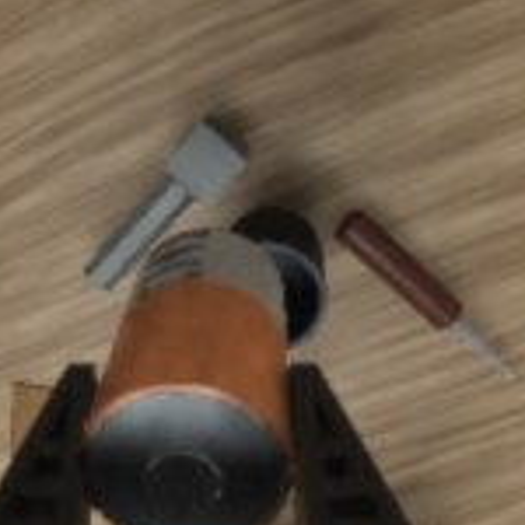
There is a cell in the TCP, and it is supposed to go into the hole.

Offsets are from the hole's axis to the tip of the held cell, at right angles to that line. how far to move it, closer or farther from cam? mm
farther, 22.4 mm
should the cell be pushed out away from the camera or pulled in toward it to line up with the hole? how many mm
pushed out away from the camera, 22.4 mm
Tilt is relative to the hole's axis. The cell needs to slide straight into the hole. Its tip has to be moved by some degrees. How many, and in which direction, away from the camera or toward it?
3 degrees, away from the camera.
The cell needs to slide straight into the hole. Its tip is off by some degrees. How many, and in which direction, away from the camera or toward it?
3 degrees, toward the camera.
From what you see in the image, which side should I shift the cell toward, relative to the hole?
The right
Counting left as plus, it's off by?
12.3 mm
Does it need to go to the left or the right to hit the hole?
right
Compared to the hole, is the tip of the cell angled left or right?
Left.
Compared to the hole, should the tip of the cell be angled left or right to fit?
Right.
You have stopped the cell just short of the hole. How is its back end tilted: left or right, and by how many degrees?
Right, 3°
